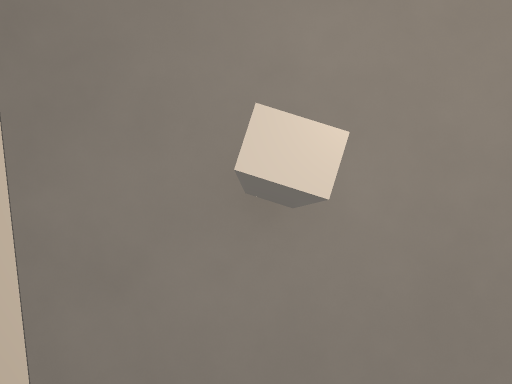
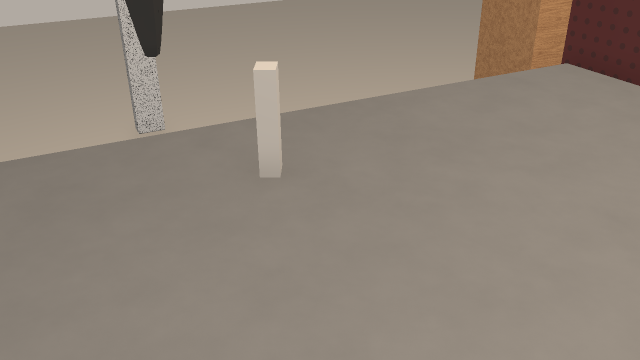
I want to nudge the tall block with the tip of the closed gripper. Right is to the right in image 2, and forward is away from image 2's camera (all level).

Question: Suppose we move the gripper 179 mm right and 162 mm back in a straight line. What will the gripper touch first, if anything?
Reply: The tall block
